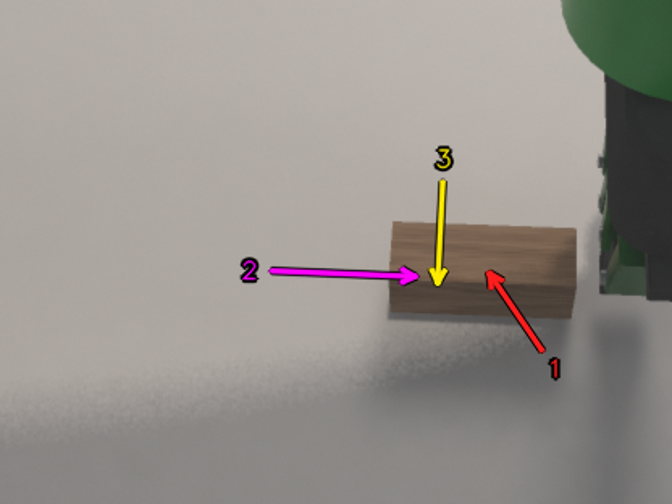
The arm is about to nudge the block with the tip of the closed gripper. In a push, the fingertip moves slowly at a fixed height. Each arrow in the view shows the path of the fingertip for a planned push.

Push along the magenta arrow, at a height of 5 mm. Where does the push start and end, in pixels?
From (271, 270) to (415, 276)

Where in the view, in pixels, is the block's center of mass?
(482, 270)

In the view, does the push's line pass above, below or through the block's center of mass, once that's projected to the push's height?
Through it

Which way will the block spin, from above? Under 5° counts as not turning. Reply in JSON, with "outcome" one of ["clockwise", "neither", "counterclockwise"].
{"outcome": "neither"}
